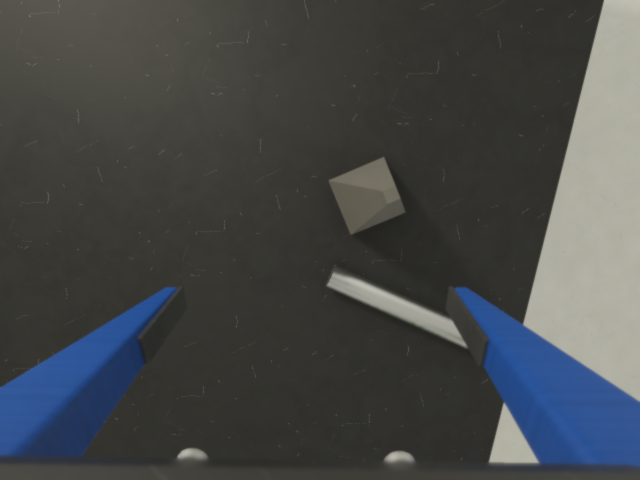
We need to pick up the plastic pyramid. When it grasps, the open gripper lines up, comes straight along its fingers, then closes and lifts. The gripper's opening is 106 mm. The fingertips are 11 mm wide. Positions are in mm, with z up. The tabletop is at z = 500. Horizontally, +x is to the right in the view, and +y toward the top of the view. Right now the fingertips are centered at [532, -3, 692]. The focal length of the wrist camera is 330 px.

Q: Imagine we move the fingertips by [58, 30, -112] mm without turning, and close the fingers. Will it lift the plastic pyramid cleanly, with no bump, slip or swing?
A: No
